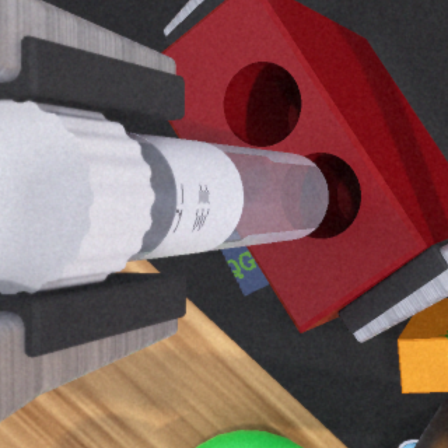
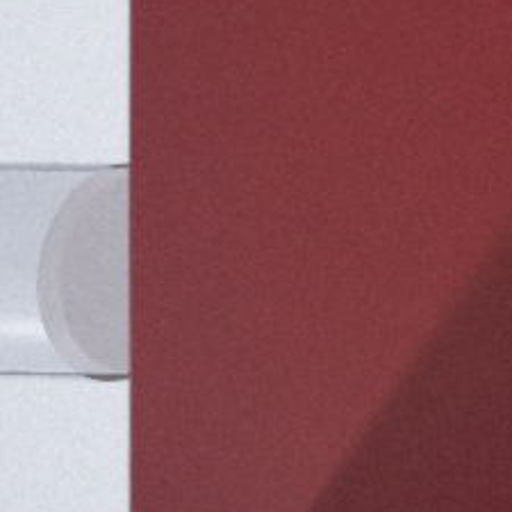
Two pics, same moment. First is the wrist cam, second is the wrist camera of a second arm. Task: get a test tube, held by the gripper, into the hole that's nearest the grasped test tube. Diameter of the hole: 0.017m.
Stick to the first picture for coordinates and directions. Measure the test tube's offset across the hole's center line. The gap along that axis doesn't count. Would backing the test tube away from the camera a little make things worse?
Yes
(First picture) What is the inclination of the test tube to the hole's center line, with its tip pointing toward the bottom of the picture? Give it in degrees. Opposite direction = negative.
1
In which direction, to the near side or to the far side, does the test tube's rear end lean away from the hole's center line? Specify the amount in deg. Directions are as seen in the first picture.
near side, 1 degree
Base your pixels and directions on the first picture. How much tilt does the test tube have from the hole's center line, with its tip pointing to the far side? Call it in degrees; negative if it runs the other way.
1
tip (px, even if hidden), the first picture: [289, 196]
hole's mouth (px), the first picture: [320, 195]
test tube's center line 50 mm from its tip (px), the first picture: [118, 197]
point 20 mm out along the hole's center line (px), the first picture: [274, 197]
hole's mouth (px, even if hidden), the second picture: [249, 289]
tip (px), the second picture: [138, 271]
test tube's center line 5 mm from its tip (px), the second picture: [75, 270]
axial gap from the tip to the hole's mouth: 10 mm
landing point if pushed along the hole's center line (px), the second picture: [263, 273]
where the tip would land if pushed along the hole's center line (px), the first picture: [312, 196]
